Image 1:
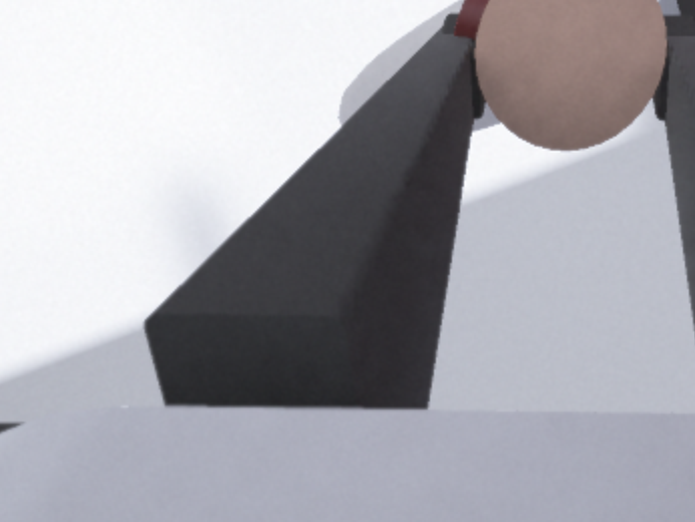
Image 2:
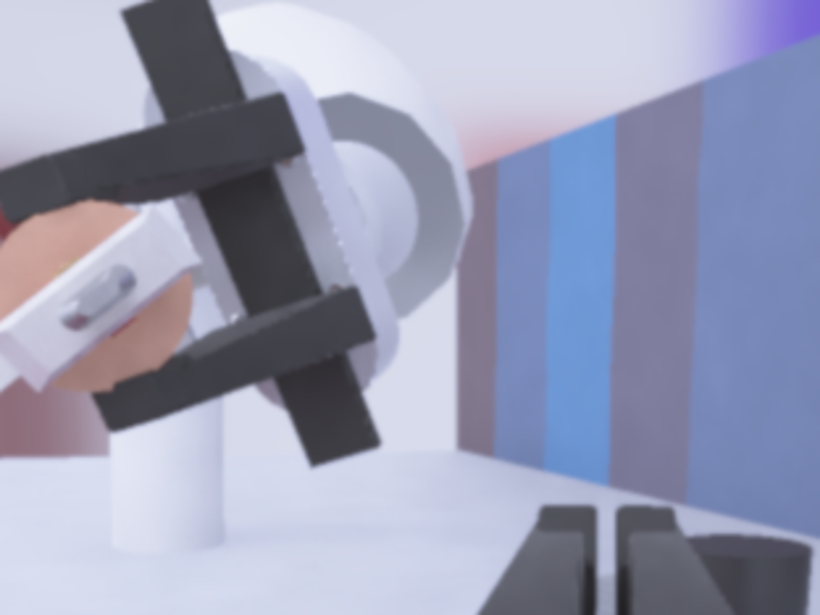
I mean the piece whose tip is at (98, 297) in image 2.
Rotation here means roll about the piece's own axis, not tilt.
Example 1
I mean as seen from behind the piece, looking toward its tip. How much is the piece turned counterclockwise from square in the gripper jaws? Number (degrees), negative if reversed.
-19
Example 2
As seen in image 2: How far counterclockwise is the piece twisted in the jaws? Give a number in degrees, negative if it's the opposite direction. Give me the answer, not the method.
19
